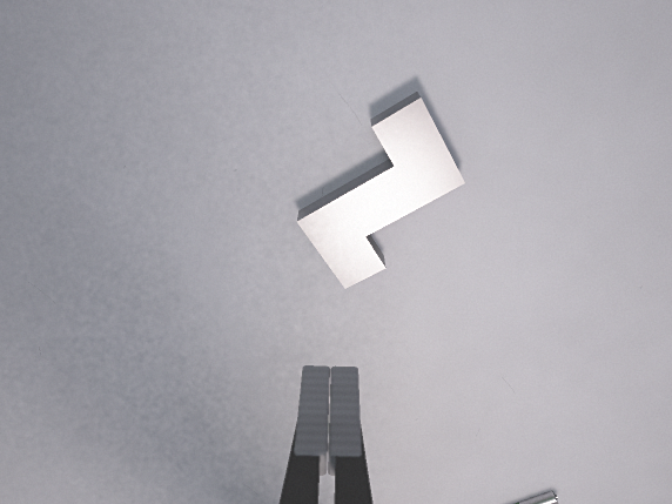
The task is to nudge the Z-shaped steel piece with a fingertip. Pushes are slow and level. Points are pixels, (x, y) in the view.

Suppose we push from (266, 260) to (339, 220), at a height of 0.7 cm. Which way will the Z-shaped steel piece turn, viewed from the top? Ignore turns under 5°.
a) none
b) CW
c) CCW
a
